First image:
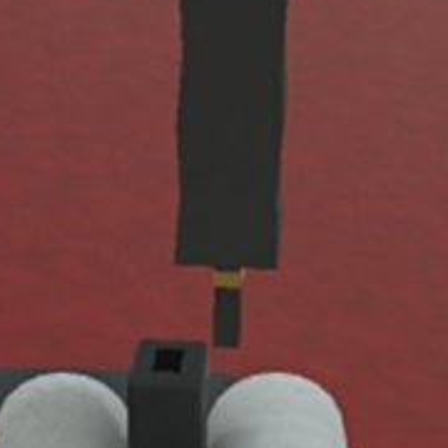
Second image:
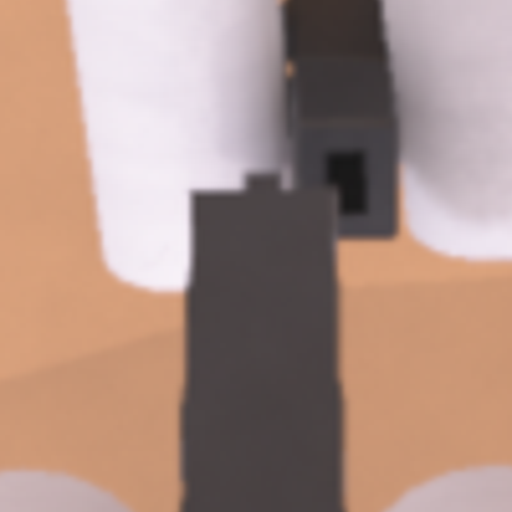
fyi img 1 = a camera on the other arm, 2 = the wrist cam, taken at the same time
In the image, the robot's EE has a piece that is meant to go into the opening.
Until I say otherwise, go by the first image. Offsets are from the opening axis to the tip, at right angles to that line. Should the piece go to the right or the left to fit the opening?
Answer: It should go to the left.
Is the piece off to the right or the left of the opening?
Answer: It's off to the right.
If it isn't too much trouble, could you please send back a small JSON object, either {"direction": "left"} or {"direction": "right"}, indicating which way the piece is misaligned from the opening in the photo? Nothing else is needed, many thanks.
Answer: {"direction": "right"}
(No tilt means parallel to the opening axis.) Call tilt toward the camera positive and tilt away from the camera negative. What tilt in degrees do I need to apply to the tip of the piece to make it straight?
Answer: -5°
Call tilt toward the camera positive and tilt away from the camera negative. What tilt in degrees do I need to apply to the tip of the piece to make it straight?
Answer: -5°
